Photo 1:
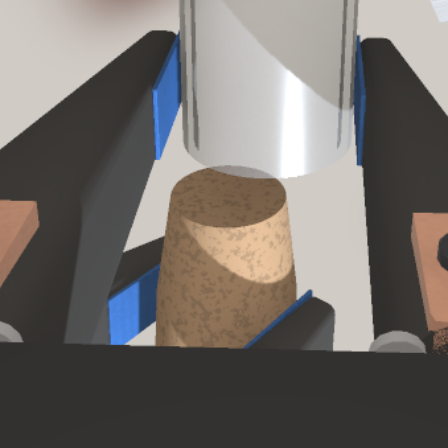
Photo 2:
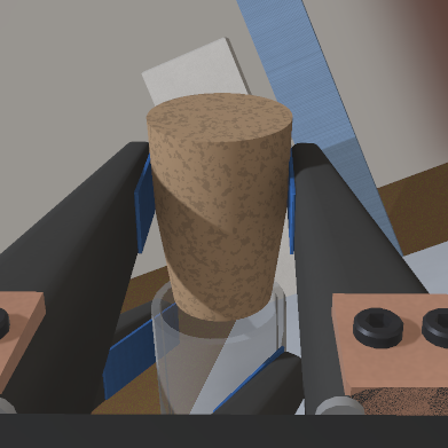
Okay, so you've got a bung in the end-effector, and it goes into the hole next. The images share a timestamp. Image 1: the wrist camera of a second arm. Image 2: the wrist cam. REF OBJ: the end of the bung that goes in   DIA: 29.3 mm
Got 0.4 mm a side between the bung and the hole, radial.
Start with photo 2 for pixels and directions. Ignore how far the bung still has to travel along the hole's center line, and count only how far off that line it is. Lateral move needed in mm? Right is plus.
-1.1 mm

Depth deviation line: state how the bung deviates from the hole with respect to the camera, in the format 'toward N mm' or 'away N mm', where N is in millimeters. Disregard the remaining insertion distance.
toward 10.2 mm
